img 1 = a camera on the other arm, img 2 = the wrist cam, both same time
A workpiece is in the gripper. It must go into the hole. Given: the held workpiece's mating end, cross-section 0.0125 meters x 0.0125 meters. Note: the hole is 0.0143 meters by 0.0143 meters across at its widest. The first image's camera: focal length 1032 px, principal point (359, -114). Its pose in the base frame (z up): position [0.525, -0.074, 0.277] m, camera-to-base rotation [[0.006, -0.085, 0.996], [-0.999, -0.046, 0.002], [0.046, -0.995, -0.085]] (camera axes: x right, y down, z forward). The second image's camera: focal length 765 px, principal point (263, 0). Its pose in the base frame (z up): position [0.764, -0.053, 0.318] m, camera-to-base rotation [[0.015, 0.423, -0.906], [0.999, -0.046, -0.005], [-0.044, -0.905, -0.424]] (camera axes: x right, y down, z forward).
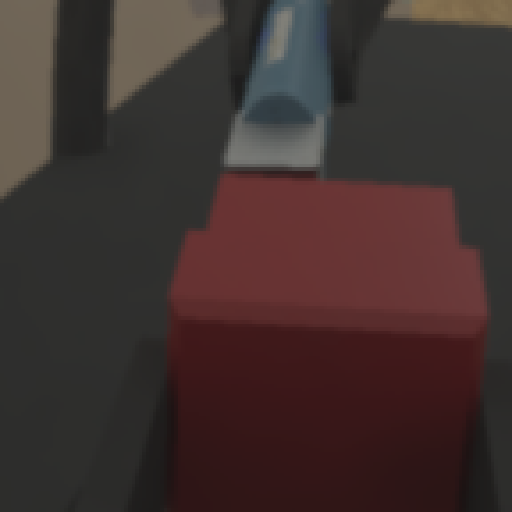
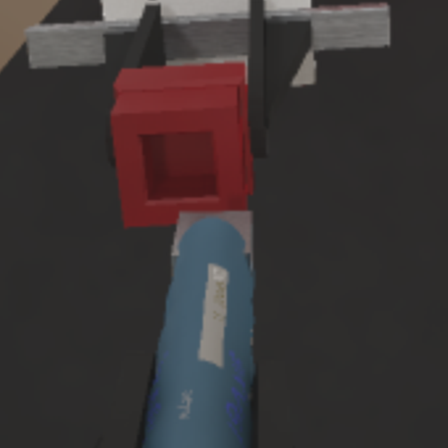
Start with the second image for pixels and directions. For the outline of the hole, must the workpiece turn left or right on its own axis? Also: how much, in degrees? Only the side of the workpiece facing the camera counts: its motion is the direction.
Left, 2 degrees
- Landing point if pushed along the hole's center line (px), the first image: (254, 308)
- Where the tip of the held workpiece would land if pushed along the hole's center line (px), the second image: (222, 185)
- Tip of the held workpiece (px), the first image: (271, 205)
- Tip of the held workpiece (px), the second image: (216, 241)
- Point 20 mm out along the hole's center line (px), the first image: (336, 184)
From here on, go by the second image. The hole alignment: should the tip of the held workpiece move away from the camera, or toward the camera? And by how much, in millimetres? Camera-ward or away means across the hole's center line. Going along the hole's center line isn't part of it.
Toward, 2.3 mm
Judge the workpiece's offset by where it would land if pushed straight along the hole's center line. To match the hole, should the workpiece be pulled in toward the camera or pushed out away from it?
Pulled in
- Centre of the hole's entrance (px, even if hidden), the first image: (330, 280)
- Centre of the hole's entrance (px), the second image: (179, 168)
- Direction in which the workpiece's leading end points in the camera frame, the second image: [-0.01, -0.25, 0.97]
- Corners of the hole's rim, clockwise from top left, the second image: (140, 138), (211, 133), (217, 197), (147, 202)
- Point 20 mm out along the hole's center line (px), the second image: (167, 220)
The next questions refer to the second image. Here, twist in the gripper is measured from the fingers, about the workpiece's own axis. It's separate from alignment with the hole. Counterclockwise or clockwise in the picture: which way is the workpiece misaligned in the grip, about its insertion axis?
counterclockwise
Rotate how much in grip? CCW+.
-7°
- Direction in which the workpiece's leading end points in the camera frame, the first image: [-0.01, 0.27, -0.96]
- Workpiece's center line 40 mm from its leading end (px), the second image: (200, 416)
